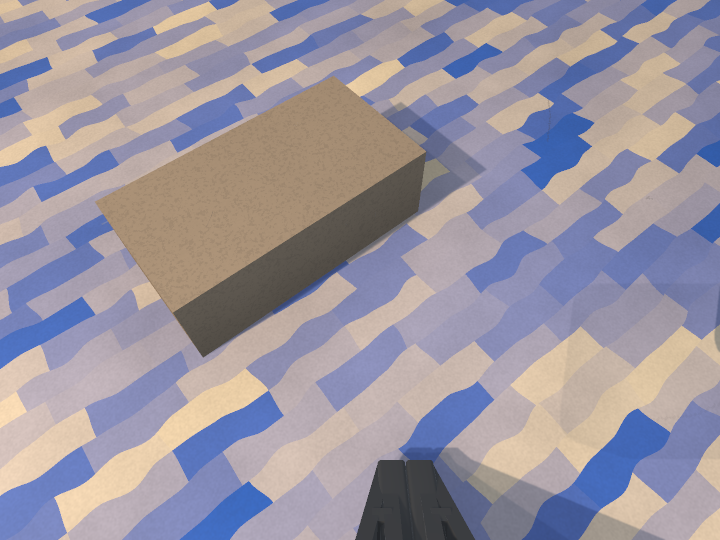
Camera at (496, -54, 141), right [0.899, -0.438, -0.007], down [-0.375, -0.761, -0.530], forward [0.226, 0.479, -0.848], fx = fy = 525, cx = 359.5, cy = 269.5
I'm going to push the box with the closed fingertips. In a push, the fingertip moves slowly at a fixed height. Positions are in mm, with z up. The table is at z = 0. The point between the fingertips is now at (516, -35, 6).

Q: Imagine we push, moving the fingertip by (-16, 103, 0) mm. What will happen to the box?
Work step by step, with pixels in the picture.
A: The push goes from (404, 470) to (212, 200).
In the picture, it goes mostly up.
The center of mass is at (272, 206). Projected to the push's height, it's at (276, 222).
The push's line passes left of the center of mass.
Pushing up, left of the center of mass, turns it clockwise.
Answer: It slides, and turns clockwise by about 50° (seen from above).

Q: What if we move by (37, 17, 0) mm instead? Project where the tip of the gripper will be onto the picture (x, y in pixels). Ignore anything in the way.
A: (495, 351)
